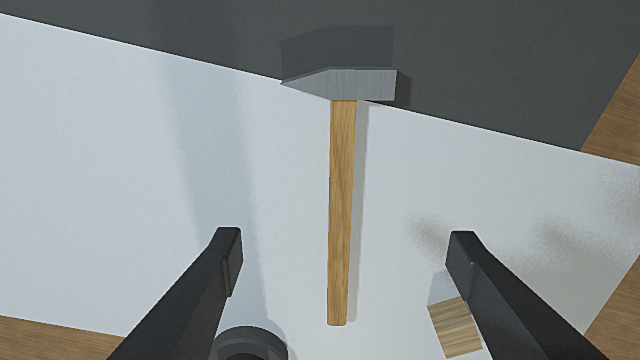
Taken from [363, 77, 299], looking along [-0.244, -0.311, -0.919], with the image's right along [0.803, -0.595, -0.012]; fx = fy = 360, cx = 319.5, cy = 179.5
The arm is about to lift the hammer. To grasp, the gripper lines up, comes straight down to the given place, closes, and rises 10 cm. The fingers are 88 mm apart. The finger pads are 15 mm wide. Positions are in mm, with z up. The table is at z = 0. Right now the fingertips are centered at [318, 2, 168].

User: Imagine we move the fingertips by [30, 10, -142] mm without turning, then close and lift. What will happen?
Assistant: The fingers miss it, and close on air.

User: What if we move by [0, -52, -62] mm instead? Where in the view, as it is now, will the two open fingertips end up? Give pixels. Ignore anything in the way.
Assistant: [317, 246] and [456, 248]

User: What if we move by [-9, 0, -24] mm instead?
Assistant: [239, 227] and [416, 229]
